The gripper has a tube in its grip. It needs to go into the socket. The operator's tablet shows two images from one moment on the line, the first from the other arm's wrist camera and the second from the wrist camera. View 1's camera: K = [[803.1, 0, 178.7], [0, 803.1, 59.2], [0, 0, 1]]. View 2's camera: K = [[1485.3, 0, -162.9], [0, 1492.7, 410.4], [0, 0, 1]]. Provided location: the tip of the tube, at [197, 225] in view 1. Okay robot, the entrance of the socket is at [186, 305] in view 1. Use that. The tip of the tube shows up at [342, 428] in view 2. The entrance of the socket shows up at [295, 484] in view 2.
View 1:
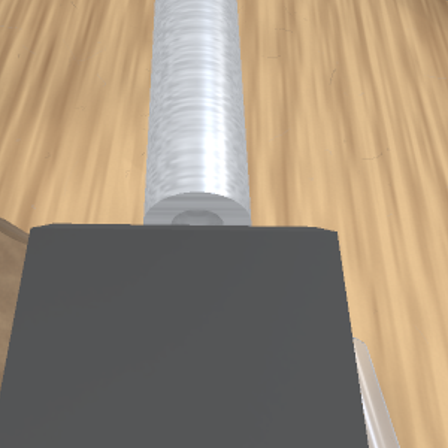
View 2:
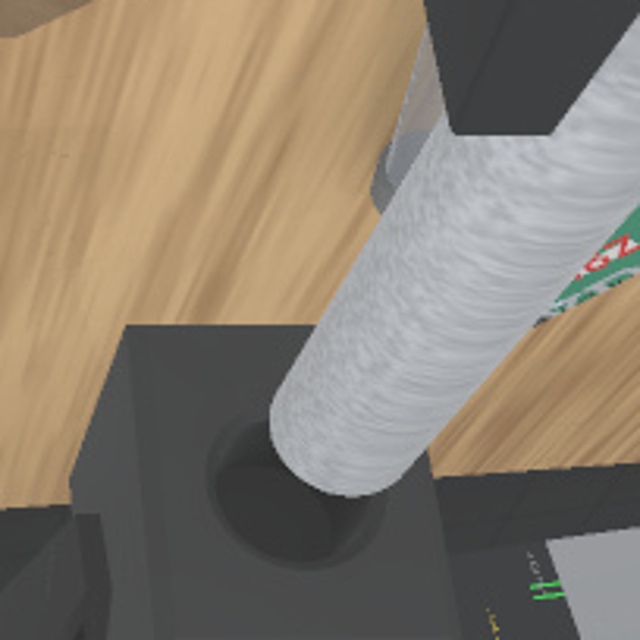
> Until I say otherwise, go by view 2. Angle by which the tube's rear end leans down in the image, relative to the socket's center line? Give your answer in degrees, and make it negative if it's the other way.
0
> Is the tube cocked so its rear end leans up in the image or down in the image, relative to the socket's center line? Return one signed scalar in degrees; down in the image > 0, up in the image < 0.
0
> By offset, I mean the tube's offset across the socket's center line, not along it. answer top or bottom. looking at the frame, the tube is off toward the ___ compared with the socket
top
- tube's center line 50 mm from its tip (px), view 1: [196, 12]
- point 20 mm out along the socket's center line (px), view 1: [188, 189]
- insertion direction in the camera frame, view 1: [-0.02, 0.69, -0.73]
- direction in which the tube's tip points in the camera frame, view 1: [-0.01, 0.69, -0.73]
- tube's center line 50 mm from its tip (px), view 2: [523, 178]
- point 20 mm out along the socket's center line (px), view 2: [346, 414]
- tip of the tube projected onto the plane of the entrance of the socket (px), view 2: [306, 476]
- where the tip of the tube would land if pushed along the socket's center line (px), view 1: [196, 309]
